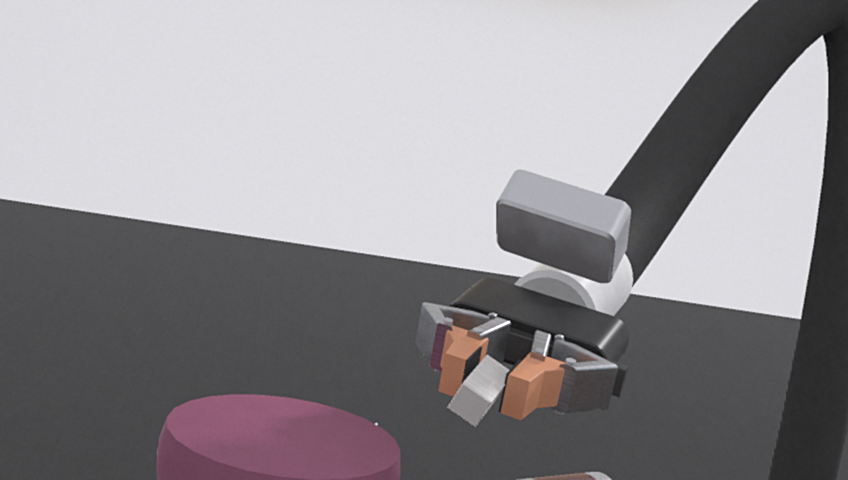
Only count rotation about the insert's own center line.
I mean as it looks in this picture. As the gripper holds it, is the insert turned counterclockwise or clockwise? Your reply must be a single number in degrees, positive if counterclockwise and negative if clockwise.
-19
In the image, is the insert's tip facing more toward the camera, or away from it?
Toward
